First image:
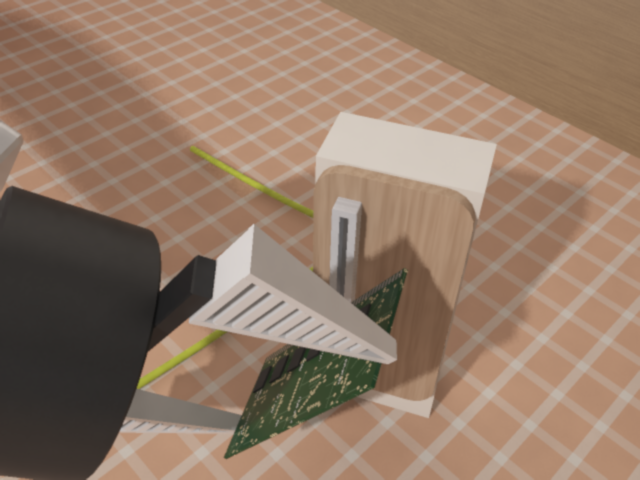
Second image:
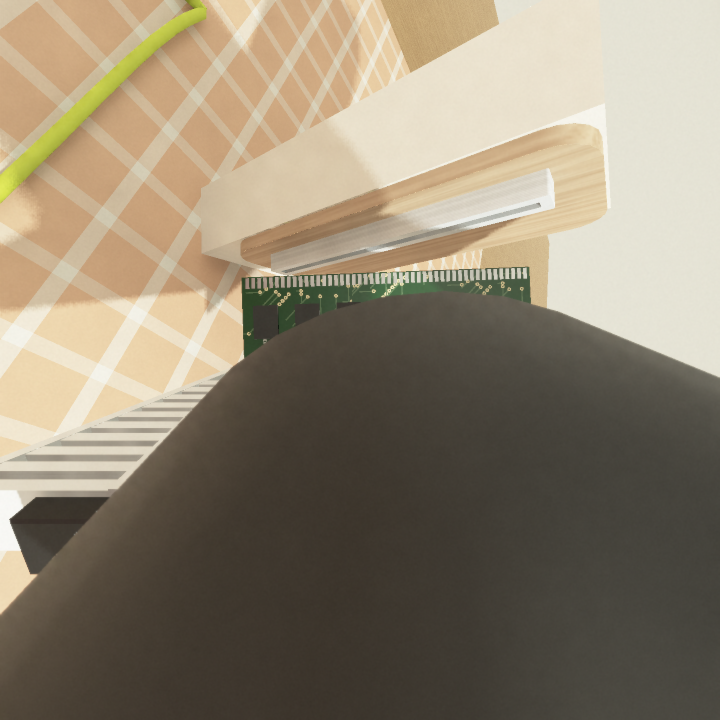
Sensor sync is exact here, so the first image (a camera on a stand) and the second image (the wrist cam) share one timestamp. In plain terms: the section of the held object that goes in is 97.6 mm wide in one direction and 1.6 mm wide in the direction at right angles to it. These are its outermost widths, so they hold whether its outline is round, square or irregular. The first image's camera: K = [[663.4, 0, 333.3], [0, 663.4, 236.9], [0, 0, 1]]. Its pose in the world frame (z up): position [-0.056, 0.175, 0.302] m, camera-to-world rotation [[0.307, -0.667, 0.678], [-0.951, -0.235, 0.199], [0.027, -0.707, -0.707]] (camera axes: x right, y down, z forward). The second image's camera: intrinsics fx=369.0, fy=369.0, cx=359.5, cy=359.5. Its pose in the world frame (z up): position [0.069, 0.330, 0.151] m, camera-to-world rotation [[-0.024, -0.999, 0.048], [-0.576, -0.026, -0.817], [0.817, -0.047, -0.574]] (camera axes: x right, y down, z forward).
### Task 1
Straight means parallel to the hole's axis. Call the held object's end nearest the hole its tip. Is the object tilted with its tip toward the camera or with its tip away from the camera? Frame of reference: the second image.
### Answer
It's tilted 2° with its tip toward the camera.
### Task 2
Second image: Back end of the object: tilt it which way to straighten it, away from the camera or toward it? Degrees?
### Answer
Toward the camera, 2°
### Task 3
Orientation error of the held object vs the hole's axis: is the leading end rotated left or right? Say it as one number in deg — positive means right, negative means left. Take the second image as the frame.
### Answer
-1
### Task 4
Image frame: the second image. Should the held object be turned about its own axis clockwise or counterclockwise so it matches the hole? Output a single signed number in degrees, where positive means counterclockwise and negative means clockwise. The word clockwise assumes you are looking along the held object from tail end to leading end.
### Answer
35
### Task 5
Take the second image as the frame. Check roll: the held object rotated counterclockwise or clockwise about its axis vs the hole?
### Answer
Clockwise
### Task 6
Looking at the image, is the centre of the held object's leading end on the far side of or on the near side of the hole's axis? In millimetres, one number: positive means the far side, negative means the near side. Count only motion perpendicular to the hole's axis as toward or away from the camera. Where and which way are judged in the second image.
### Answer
-2.1
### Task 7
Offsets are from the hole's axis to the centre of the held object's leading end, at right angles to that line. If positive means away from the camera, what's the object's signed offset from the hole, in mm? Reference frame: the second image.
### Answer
-2.1 mm
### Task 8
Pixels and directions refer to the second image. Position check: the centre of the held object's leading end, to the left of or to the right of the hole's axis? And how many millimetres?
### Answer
Right, 0.4 mm
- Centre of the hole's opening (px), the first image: (339, 304)
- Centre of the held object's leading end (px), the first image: (328, 318)
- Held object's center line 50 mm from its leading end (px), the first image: (289, 425)
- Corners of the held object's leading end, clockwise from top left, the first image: (269, 355), (400, 270), (403, 272), (272, 357)
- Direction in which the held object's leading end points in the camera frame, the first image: [0.28, -0.68, 0.68]
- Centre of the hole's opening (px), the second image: (383, 246)
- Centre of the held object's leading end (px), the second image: (385, 272)
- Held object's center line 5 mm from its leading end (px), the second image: (385, 287)
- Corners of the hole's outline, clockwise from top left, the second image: (281, 270), (536, 203), (538, 207), (287, 272)
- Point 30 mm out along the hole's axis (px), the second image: (385, 331)
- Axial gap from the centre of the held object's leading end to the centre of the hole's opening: 9.9 mm
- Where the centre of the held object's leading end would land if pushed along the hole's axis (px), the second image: (384, 243)
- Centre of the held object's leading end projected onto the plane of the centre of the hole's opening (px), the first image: (336, 300)
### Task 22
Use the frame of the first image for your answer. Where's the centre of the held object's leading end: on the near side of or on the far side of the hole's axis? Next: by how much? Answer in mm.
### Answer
Near side, 1.0 mm
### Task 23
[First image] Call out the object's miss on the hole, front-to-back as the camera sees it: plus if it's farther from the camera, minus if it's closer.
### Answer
-1.0 mm
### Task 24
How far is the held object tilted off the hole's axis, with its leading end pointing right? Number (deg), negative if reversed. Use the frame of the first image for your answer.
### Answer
-2
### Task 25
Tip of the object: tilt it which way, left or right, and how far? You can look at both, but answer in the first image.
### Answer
2° to the right
